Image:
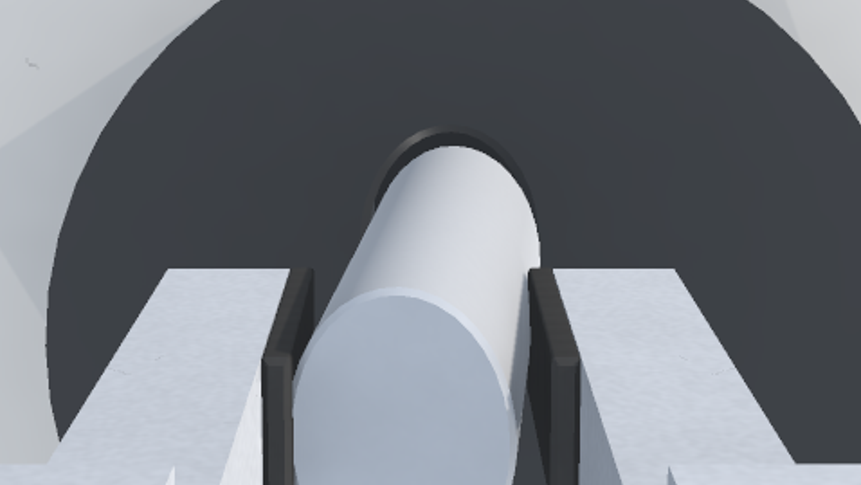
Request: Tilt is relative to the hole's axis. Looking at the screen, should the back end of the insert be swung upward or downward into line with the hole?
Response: upward
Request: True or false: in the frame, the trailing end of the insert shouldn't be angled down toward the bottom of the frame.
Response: True
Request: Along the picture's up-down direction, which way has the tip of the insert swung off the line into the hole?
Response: Upward
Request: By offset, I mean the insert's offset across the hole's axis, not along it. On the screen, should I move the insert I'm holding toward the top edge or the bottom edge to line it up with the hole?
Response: bottom
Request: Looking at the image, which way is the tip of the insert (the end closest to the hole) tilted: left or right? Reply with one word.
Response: right
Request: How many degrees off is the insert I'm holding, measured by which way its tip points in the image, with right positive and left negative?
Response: 7°
